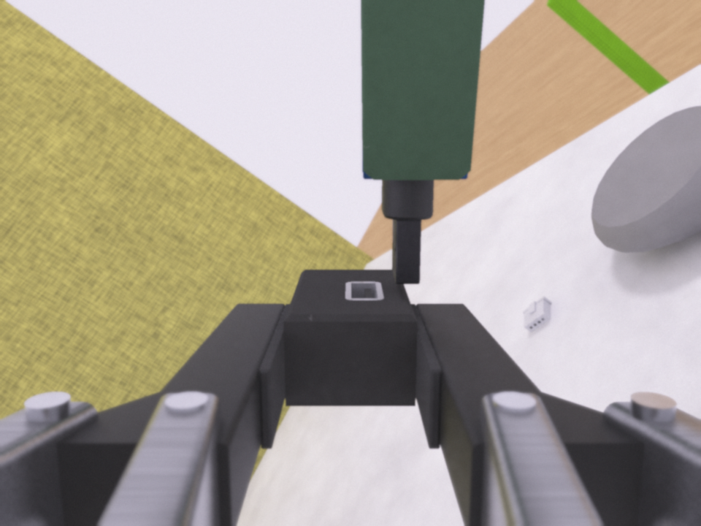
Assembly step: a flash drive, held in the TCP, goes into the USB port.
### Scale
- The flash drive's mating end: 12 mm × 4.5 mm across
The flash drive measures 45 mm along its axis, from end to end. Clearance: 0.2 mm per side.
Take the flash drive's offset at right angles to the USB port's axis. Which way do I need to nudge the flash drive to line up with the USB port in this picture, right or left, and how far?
Left, 8 mm
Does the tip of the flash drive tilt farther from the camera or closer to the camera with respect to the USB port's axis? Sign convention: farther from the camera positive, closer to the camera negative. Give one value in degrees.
+1
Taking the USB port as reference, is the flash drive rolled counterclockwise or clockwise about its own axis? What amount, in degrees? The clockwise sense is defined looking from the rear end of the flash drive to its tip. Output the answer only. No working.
0°
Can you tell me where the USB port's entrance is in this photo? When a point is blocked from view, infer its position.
(363, 290)
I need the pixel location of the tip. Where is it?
(405, 276)
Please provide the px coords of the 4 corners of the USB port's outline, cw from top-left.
(351, 283), (375, 283), (378, 298), (351, 298)
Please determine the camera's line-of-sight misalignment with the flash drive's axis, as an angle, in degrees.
76°
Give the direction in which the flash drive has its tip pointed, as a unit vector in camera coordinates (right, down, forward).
[0.00, 0.98, 0.21]
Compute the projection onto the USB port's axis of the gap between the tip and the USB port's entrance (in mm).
3 mm
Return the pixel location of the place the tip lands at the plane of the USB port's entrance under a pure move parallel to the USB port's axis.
(405, 290)
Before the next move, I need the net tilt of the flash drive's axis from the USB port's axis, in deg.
1°
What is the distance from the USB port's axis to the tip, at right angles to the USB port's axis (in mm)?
8 mm
